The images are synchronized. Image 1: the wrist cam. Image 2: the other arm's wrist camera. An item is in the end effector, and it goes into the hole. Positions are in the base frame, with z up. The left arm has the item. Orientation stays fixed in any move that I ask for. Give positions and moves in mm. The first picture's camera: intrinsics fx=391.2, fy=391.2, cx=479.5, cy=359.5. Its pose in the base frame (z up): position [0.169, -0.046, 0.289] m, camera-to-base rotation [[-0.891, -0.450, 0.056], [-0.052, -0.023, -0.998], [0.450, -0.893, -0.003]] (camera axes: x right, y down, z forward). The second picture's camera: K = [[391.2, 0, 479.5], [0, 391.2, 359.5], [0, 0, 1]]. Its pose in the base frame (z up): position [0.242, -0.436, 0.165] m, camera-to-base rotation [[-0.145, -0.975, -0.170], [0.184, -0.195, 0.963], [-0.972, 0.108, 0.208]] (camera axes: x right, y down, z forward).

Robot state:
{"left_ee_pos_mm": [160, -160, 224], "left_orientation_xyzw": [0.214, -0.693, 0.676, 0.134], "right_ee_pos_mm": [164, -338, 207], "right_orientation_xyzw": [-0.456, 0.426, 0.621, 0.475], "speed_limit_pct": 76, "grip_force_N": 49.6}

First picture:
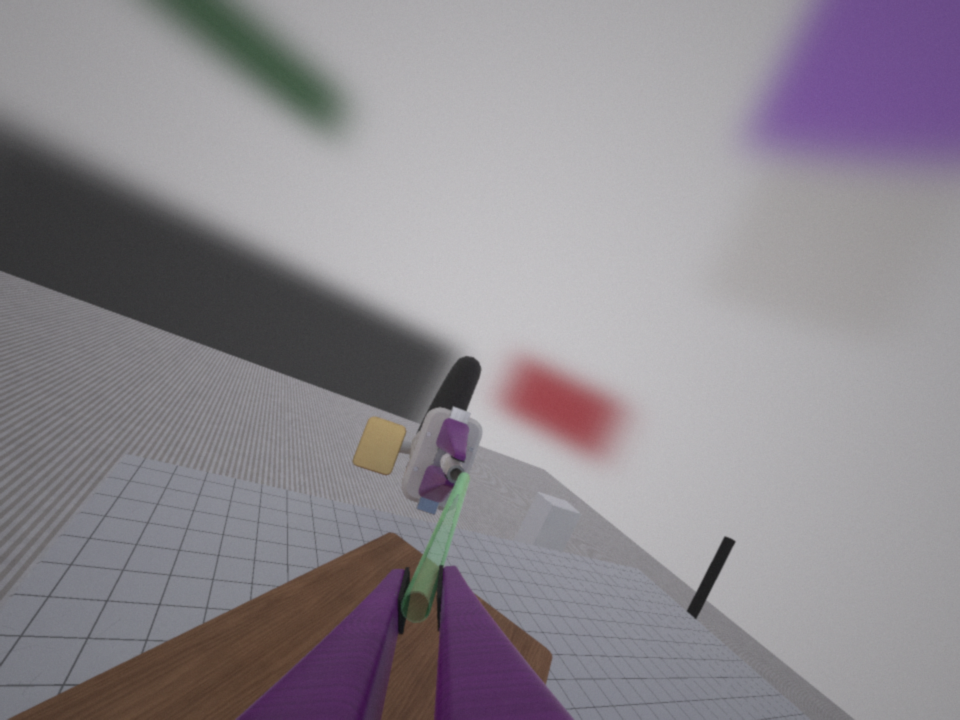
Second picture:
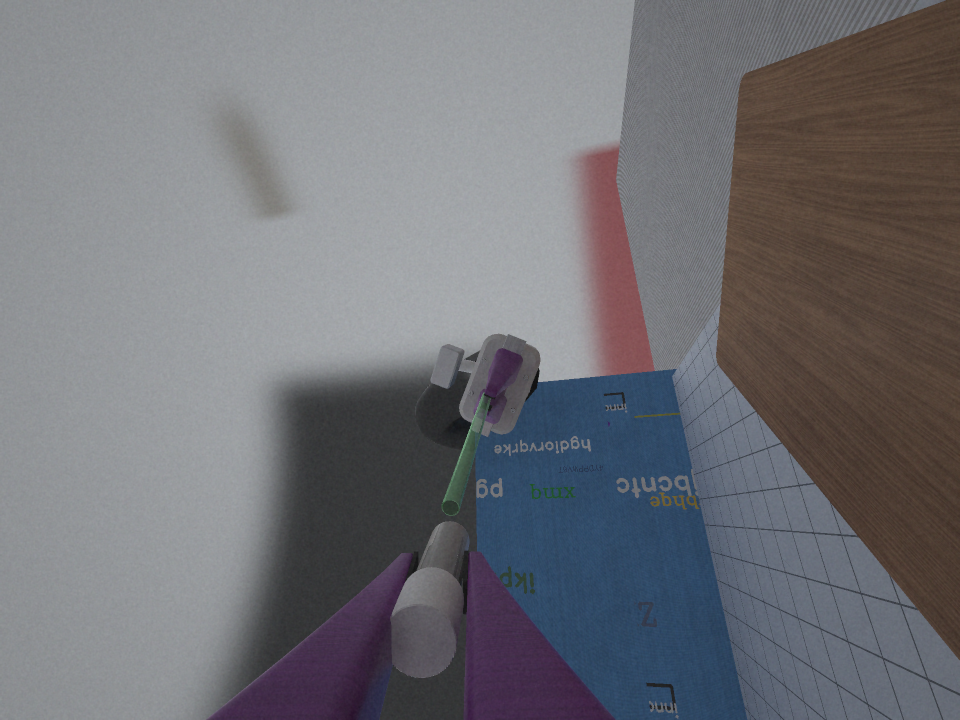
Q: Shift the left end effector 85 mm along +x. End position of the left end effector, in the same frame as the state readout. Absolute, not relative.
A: [245, -160, 224]
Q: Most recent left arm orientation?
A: [0.214, -0.693, 0.676, 0.134]
